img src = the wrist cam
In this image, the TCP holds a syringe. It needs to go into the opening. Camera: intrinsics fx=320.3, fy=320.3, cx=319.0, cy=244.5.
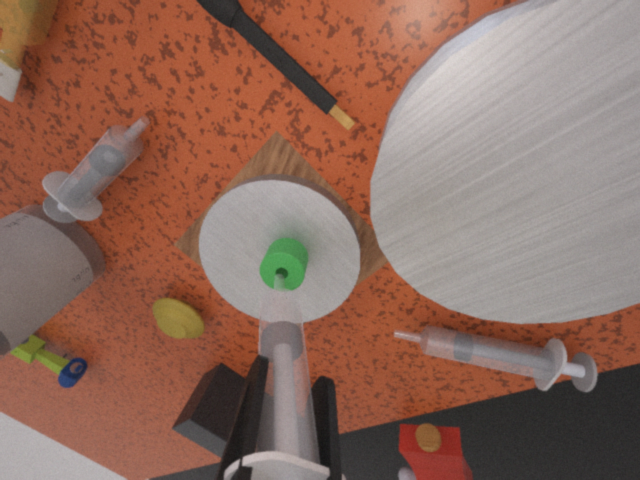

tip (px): (279, 277)
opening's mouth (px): (281, 273)
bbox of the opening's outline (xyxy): [275, 267, 288, 278]
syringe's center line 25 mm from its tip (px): (281, 320)
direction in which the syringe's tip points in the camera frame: [-0.13, -0.52, 0.84]
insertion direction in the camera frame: [0.09, -0.45, 0.89]
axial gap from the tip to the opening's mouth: 1.1 mm
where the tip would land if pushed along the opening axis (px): (279, 276)
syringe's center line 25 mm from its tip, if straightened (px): (264, 316)
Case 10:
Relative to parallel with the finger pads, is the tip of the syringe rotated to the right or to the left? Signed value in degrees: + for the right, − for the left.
-7
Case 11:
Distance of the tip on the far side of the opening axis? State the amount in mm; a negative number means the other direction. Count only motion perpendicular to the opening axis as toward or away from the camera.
1.8
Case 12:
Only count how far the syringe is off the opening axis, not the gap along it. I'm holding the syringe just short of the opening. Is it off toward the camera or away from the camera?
It's off away from the camera.
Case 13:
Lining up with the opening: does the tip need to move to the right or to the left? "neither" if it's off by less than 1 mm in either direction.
neither
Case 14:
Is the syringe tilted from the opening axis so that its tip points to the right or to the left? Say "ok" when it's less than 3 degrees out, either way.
left
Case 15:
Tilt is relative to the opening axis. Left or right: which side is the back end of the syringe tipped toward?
Right
